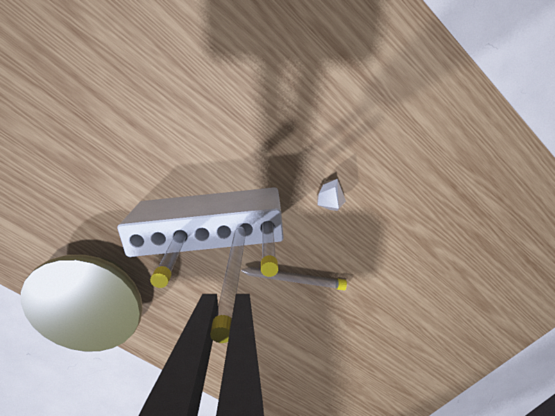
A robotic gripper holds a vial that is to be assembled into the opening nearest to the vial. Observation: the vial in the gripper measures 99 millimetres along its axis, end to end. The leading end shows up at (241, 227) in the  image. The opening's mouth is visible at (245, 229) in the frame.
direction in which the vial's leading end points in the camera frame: [0.00, -0.44, 0.90]
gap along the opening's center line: 1.8 mm
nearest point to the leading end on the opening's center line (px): (245, 230)
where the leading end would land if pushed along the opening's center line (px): (241, 226)
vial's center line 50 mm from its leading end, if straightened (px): (236, 265)
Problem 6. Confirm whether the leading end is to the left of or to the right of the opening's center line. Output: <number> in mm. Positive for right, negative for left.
-3.7
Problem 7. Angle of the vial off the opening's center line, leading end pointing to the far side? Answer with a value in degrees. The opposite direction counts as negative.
-4
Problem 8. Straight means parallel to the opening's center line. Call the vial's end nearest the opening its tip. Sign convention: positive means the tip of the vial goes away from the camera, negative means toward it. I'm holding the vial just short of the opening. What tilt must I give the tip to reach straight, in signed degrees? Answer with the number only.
4
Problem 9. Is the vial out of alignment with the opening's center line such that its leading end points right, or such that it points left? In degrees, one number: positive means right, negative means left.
2
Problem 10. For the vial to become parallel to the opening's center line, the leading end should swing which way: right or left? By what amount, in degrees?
left, 2 degrees
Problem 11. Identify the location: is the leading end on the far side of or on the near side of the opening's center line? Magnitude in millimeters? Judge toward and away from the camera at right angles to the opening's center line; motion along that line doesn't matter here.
near side, 2.2 mm
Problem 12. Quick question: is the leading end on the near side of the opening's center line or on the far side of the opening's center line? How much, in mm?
near side, 2.2 mm
